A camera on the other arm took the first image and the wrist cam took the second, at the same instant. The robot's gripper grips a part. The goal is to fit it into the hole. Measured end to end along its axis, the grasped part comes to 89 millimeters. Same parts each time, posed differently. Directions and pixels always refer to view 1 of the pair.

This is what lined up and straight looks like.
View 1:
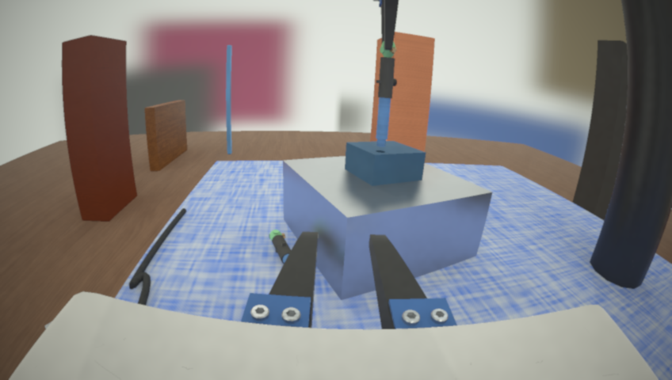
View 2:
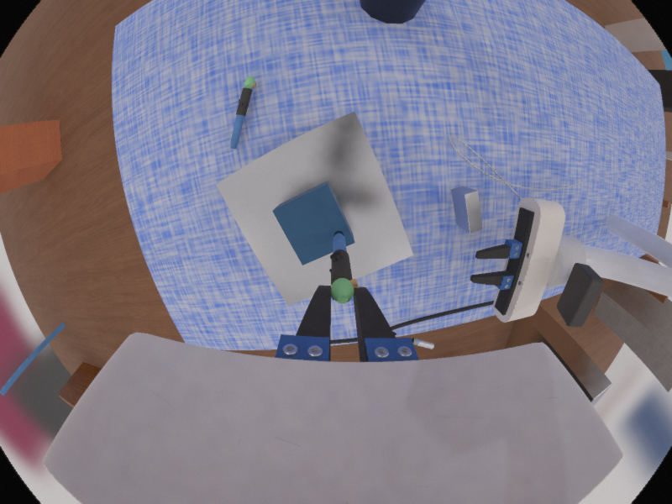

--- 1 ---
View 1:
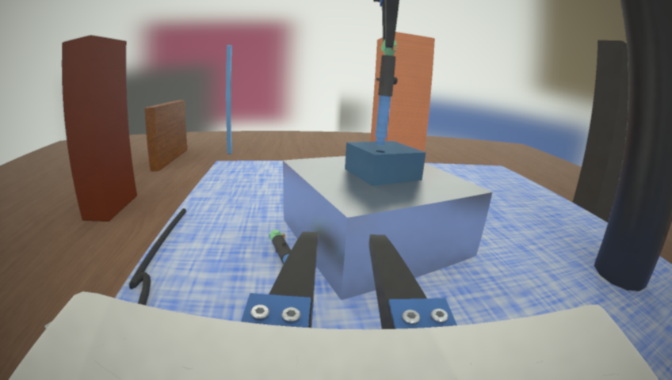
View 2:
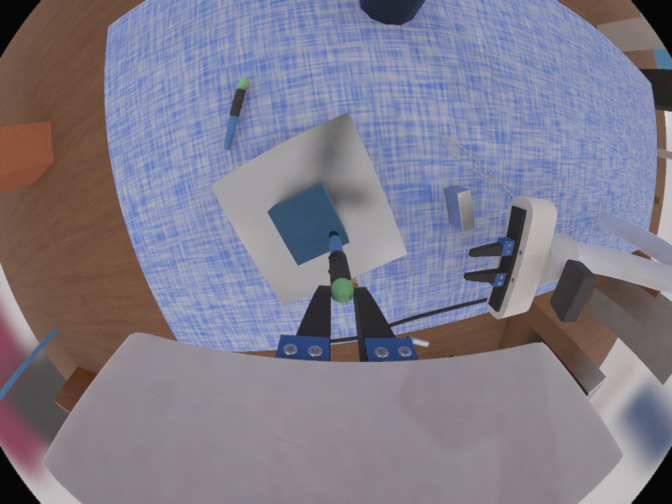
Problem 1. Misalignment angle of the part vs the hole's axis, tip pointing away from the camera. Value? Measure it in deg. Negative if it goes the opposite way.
0
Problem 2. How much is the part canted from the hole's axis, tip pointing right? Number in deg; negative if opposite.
-1
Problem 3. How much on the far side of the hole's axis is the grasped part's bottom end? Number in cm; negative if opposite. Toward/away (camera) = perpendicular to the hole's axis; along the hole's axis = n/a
-0.09
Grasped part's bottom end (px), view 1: x=380, y=144

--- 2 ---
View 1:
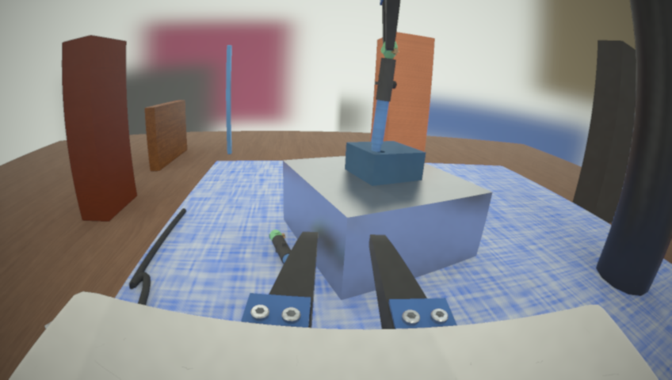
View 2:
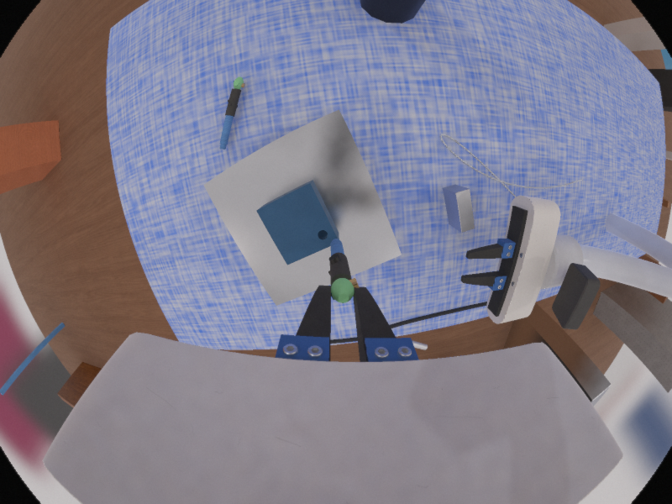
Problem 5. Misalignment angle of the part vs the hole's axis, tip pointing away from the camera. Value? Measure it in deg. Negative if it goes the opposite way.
+1
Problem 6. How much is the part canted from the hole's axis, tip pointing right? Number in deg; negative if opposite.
-4
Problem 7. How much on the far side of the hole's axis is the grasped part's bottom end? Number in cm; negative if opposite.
-1.16
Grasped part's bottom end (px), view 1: x=375, y=150

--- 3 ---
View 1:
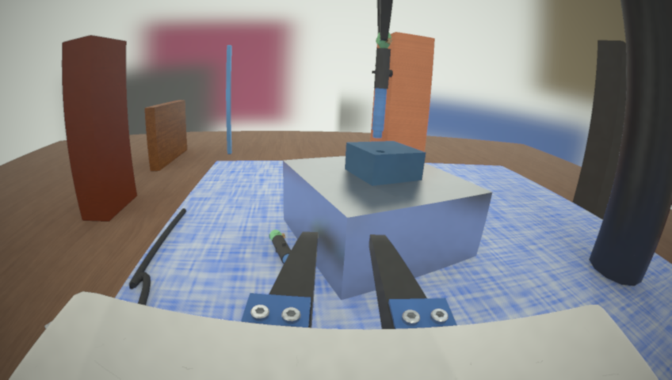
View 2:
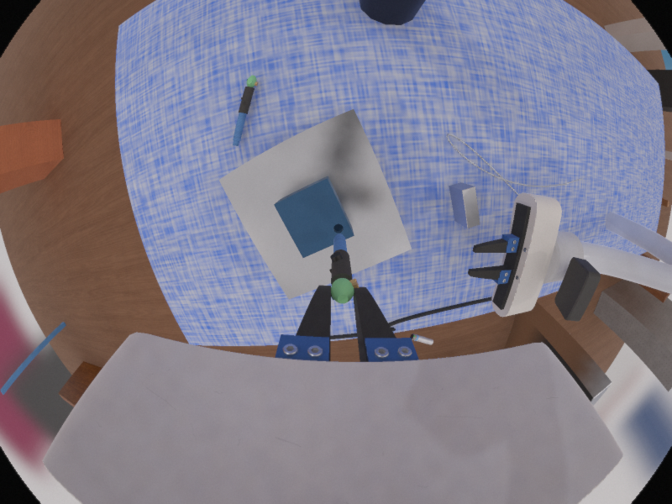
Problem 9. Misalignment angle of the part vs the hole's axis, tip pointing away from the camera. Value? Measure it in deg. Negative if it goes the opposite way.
0
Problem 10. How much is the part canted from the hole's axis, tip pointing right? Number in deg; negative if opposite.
0
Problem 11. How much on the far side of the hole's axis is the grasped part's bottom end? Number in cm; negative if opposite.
-0.13
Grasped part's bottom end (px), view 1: x=377, y=137
